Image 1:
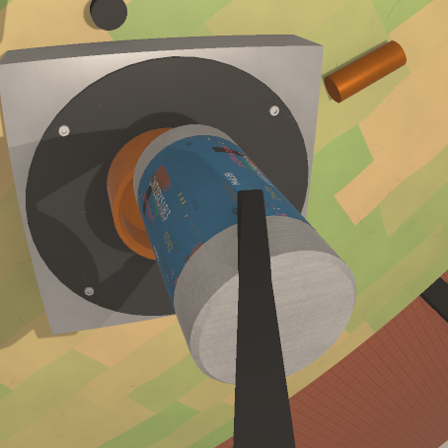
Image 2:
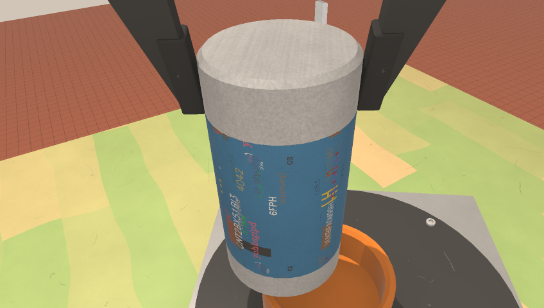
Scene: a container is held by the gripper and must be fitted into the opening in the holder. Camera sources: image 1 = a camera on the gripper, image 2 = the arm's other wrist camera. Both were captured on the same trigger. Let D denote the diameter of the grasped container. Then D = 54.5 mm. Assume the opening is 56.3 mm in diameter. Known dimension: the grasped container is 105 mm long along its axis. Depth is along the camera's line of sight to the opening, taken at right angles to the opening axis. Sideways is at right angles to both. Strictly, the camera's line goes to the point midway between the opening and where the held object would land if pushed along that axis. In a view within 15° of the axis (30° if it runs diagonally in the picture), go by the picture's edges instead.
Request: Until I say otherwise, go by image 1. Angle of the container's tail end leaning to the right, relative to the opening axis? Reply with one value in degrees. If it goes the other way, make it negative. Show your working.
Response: Leading end at (188, 176)
50 mm back along its center line: (221, 232)
If it were straight, that would be at (221, 232)
The difference has a component of 0.0 px to the left
At about 2.59 px/mm, that's 0.0 / 2.59 = 0.0 mm
Its tail end leans asin(0.0 / 50) = 0° that way
=> 0
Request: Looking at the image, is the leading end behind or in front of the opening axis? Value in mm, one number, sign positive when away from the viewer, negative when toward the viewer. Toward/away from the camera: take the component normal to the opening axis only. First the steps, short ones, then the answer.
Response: Image 1: leading end at (188, 176), opening at (176, 209)
Image 2: leading end at (283, 249), opening at (327, 270)
Let g be the gap along the axis, d the offset away from image 1's camera, and s the offset to the right in image 1
s ≈ 12.8 mm
In image 1 it looks -11.6 mm out along the axis: 0.54 g + 0.84 d - 0.04 s = -11.6
In image 2 it looks -22.4 mm across the axis (right is positive): 0.89 d - 0.46 s = -22.4
Solving: g = 8.3 mm, d = -18.6 mm
=> -18.6
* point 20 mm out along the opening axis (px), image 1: (186, 230)
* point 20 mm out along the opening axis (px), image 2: (329, 244)
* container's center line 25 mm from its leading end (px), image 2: (282, 214)
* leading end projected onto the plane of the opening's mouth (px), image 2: (283, 259)
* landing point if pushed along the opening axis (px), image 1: (184, 169)
